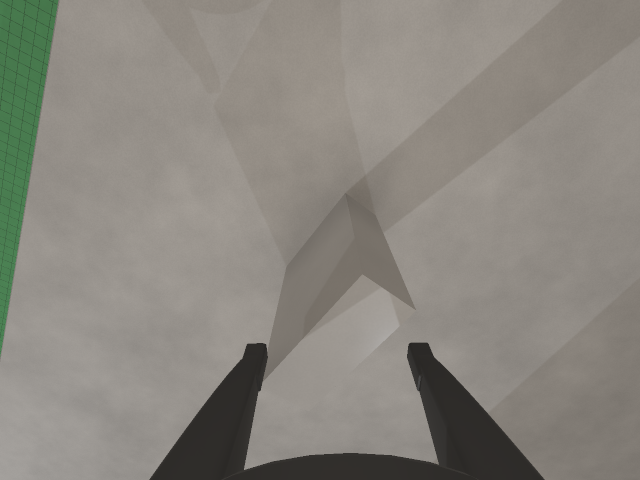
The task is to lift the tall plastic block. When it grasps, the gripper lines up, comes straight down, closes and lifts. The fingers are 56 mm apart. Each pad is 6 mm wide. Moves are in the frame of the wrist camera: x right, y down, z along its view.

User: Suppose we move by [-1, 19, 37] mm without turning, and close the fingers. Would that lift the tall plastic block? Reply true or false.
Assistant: false

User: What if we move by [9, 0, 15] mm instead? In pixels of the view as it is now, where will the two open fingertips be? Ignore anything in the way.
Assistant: [293, 339] and [419, 338]

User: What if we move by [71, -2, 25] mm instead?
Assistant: [424, 328] and [542, 328]

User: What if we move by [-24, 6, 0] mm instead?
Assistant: [206, 366] and [345, 365]

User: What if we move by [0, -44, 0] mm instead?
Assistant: [267, 240] and [407, 238]

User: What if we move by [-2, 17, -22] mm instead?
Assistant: [249, 425] and [418, 425]

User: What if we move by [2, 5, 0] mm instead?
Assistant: [271, 363] and [411, 363]

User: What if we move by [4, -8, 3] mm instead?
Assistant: [278, 328] and [415, 327]

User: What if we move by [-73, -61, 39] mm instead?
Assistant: [141, 208] and [247, 207]
